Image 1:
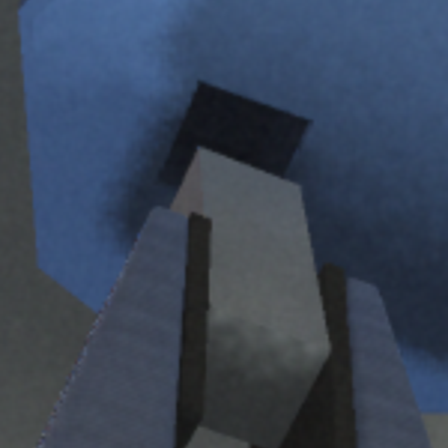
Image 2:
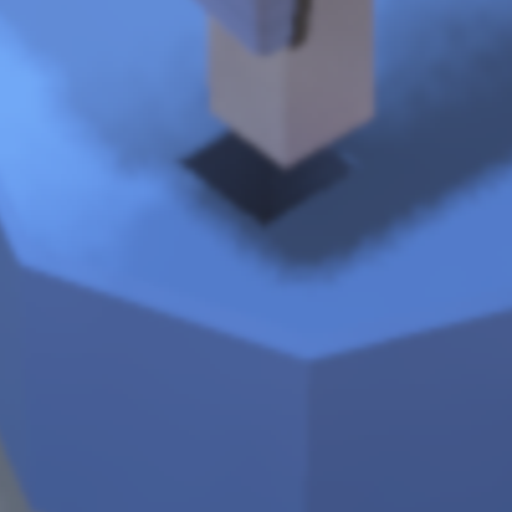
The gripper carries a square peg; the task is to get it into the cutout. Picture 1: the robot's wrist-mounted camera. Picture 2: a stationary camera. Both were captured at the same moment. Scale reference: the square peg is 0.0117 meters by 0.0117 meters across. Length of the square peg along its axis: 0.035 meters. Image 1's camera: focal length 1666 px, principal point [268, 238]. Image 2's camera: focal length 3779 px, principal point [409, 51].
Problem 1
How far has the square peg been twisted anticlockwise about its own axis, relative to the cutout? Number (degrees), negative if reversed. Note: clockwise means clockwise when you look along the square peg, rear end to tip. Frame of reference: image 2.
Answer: -2
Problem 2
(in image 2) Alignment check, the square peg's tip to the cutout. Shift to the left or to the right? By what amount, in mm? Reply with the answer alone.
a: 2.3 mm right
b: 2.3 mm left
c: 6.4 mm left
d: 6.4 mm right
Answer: b
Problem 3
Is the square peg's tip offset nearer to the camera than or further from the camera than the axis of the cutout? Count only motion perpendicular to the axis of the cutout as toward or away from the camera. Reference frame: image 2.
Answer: Nearer
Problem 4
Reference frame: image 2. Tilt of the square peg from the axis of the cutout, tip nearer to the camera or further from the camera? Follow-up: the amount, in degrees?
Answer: 1° nearer
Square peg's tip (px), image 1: [227, 211]
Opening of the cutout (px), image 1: [233, 152]
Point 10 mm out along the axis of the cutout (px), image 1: [236, 194]
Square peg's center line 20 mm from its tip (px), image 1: [236, 302]
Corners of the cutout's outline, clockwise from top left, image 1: [199, 82], [309, 122], [264, 219], [157, 182]
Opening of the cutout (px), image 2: [267, 162]
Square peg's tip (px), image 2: [291, 113]
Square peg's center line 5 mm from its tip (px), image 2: [290, 75]
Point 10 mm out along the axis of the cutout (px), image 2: [269, 89]
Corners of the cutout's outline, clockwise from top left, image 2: [177, 159], [271, 103], [357, 166], [264, 224]
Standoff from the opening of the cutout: 8.5 mm
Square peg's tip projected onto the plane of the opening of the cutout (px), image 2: [289, 176]
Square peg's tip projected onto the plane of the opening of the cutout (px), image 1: [225, 175]
